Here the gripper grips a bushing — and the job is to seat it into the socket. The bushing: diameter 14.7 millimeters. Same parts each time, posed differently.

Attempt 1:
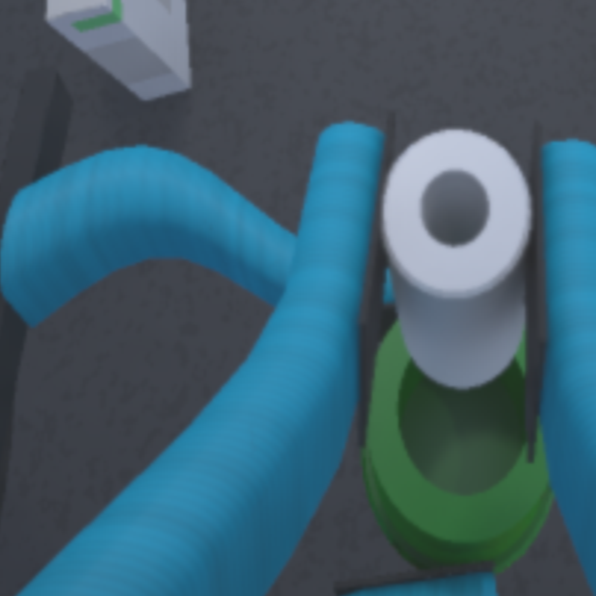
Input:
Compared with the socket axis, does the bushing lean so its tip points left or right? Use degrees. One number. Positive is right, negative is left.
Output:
3
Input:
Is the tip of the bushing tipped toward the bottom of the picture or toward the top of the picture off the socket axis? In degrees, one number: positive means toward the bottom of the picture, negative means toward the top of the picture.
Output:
0
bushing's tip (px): (462, 308)
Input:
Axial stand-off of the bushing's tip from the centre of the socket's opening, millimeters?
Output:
Unclear when looking along the axis: probably 27 to 46 mm. A side view would help.

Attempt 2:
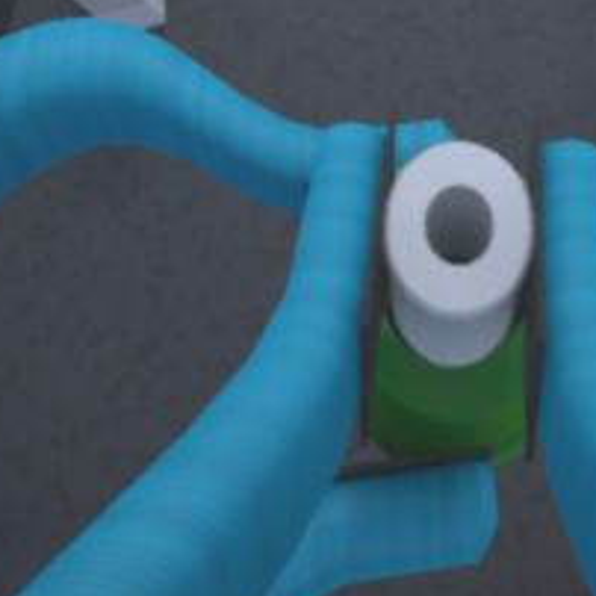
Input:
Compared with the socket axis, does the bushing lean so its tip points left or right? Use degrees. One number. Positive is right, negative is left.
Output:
0
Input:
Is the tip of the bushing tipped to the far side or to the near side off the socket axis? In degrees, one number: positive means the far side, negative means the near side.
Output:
6
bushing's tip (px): (453, 287)
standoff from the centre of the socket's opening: 1.9 mm

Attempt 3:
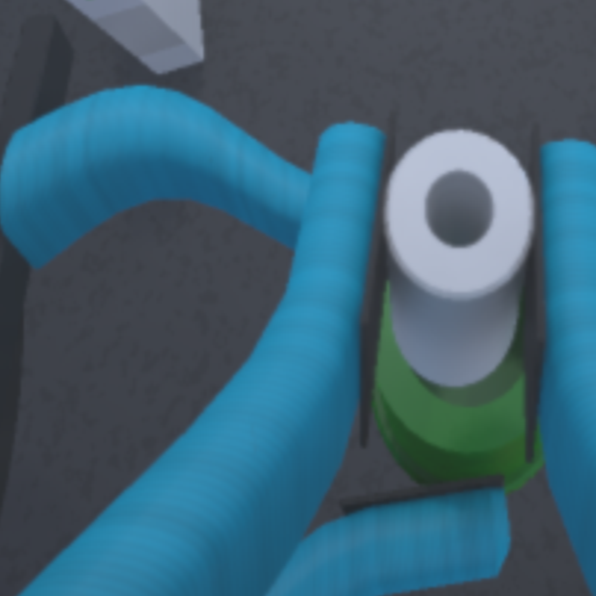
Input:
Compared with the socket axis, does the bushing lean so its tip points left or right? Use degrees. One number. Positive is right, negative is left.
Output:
-2
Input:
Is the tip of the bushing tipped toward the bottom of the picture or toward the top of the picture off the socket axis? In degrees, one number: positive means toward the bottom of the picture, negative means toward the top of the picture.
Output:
0
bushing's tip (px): (453, 307)
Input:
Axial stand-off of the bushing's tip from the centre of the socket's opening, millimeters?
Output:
Unclear when looking along the axis: probably 16 to 33 mm. A side view would help.

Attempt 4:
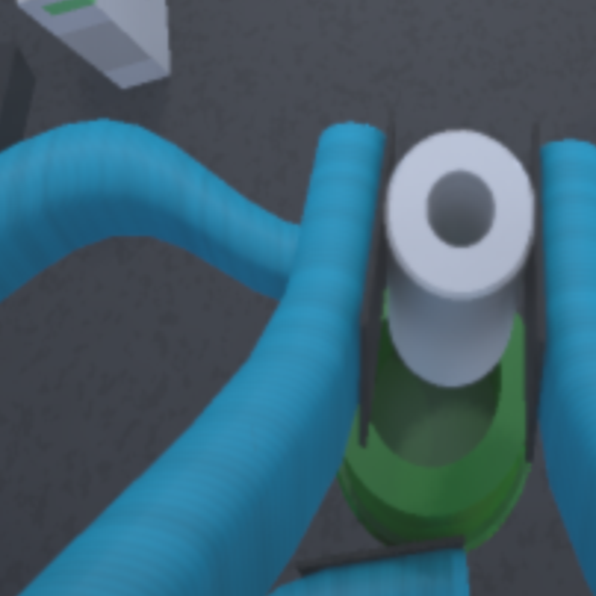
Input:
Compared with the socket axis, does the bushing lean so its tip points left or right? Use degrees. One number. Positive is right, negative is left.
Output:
-1
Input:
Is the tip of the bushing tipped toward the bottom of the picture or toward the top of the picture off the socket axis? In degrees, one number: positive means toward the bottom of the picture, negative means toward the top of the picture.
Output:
0
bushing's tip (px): (450, 307)
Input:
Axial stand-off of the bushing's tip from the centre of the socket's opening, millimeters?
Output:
Unclear when looking along the axis: probably 18 to 36 mm. A side view would help.

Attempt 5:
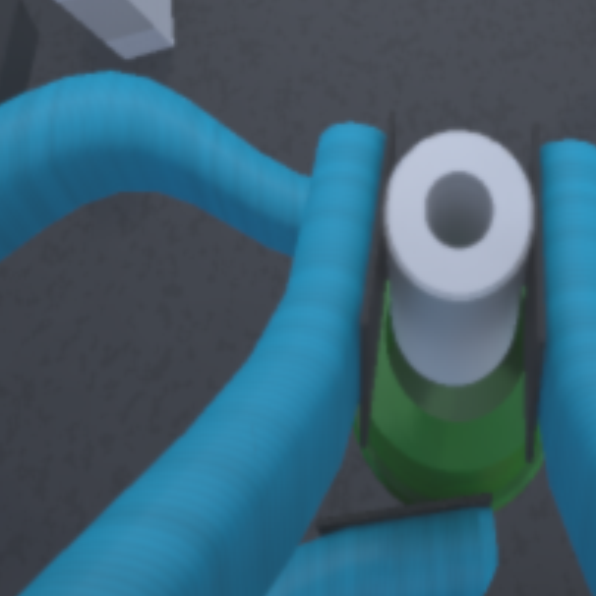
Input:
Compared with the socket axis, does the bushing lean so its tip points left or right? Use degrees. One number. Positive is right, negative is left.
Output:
0
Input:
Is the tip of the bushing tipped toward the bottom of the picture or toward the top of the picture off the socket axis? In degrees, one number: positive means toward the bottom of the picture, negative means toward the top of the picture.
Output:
0
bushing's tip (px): (454, 306)
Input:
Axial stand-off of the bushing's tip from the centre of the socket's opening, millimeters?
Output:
Unclear when looking along the axis: probably 7 to 23 mm. A side view would help.

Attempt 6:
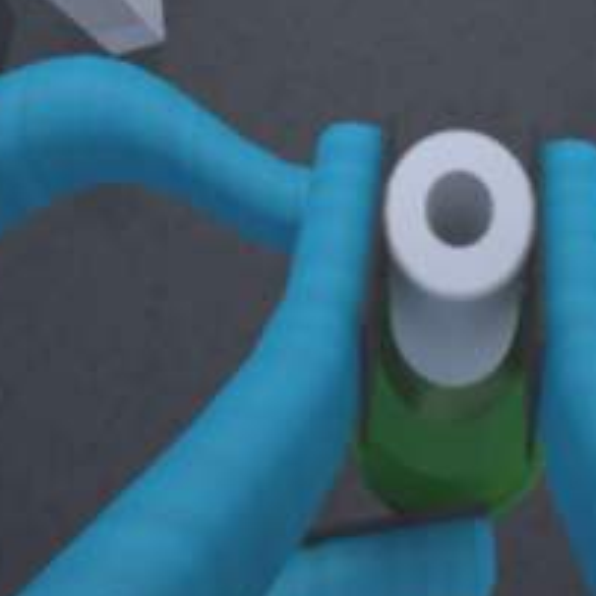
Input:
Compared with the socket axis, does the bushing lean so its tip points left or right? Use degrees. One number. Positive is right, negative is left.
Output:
0
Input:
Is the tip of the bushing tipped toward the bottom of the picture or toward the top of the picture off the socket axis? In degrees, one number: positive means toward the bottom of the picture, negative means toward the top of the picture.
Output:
0
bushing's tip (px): (453, 307)
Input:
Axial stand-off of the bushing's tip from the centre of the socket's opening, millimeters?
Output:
Unclear when looking along the axis: probably 0 to 13 mm. A side view would help.

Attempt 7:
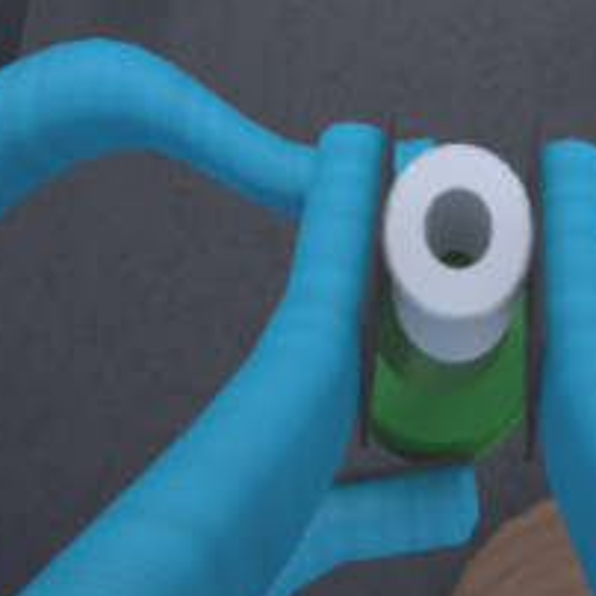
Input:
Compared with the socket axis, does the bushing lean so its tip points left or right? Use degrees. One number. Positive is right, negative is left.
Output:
0
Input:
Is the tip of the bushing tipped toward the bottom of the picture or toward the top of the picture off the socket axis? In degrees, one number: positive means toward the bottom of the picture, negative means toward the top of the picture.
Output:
0
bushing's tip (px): (455, 284)
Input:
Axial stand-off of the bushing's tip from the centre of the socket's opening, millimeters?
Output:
Unclear when looking along the axis: probably 6 to 23 mm. A side view would help.
